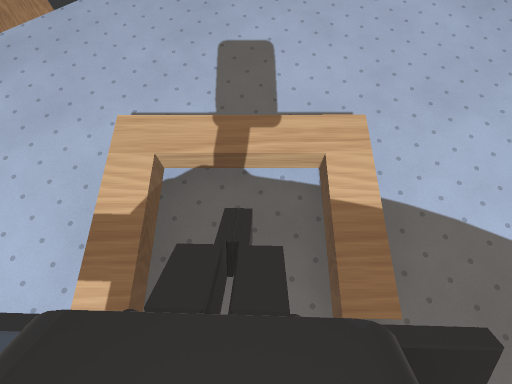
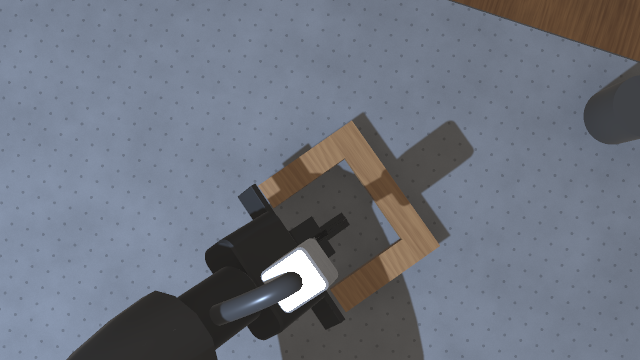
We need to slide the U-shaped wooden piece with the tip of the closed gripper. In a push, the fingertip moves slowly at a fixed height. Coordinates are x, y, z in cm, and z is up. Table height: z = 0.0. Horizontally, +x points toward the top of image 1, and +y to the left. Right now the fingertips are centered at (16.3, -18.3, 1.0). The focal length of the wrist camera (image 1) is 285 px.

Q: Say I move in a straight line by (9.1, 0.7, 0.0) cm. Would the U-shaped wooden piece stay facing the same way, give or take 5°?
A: Yes

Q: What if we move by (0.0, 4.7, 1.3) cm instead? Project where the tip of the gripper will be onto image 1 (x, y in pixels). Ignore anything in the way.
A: (121, 214)
